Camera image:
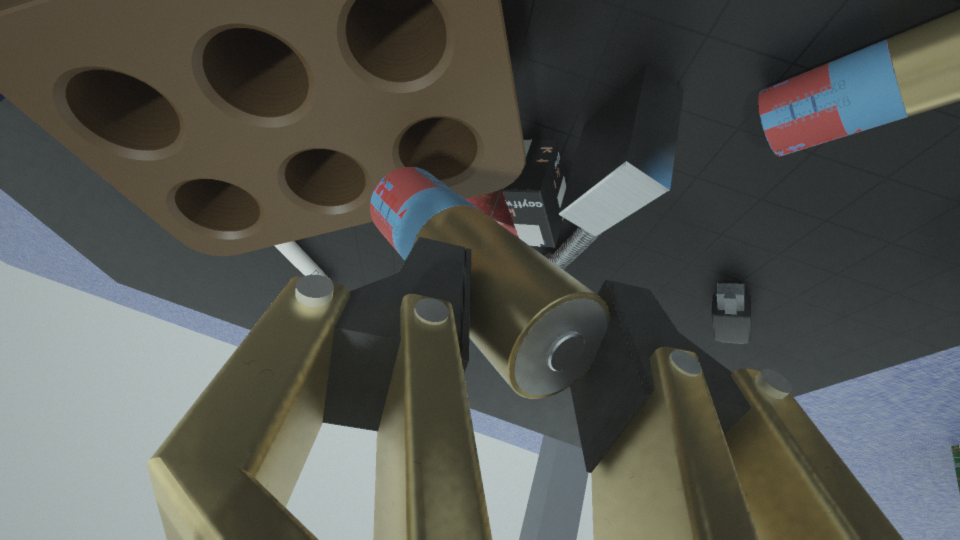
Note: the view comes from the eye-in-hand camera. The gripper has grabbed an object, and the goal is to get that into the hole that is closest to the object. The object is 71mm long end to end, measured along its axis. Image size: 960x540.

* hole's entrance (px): x=438, y=154
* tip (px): x=406, y=203
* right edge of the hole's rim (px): x=478, y=152
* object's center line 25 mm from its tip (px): x=445, y=239
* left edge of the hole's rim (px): x=398, y=157
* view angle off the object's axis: 29°
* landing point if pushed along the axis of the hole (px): x=404, y=168
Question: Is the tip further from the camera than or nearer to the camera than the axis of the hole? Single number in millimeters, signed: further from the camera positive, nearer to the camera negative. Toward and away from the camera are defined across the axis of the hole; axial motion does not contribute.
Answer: 4.2
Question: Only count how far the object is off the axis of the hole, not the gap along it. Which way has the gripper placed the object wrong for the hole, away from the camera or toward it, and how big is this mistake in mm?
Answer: Away from the camera, 4.2 mm.
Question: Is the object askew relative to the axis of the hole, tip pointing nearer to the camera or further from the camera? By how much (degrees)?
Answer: 23° further
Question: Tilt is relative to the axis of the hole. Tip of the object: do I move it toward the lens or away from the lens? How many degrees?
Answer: Toward the lens, 23°
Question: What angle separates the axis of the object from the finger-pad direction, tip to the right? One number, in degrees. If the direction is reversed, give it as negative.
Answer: -26
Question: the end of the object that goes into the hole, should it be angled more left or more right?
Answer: right
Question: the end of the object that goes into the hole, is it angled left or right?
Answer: left
